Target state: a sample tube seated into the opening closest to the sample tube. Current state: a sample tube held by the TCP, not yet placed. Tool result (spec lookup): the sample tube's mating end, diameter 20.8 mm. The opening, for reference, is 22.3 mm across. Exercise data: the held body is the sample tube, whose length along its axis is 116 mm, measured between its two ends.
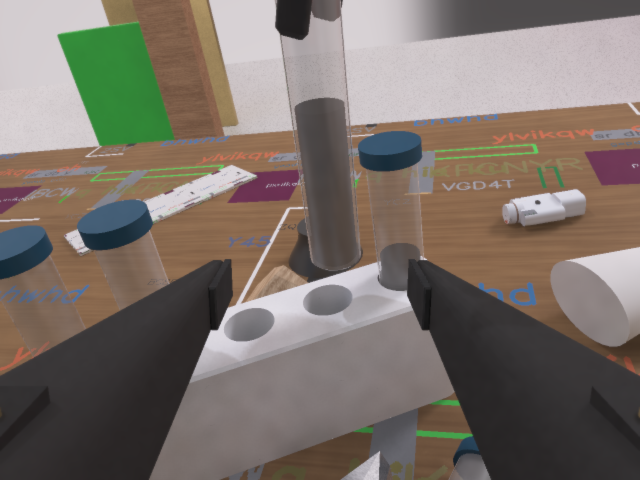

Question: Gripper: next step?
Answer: Swing the sample tube's top 3 degrees left, pivoting on its lower end. Shift the sample tube 7 mm left and 4 mm to the far side. Then slide it straight in.
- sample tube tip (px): [336, 257]
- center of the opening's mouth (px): [327, 299]
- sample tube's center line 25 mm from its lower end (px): [330, 204]
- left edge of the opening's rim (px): [302, 303]
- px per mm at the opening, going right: 2.3
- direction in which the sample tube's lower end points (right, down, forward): [0.11, 0.84, 0.53]
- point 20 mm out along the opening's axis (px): [320, 262]
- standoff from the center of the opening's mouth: 24 mm
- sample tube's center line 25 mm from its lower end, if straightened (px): [327, 203]
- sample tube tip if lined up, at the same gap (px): [319, 254]
